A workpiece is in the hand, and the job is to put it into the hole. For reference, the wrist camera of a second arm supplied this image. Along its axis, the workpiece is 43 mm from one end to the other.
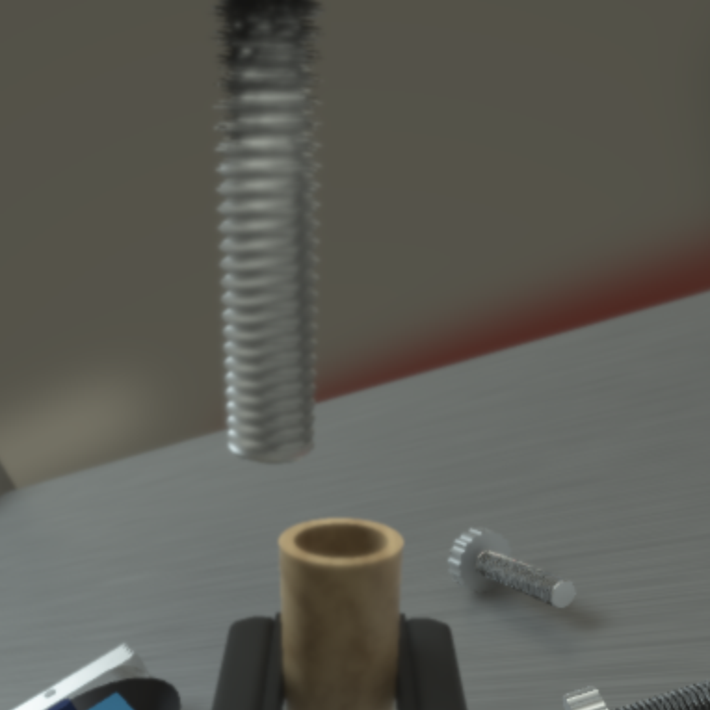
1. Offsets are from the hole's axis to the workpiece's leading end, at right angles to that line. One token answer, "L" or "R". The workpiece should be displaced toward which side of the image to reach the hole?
R

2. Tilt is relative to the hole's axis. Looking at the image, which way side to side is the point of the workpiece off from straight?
Left

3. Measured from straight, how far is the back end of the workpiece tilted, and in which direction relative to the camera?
6.4°, toward the camera

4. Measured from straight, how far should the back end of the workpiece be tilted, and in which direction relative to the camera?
6.4°, away from the camera
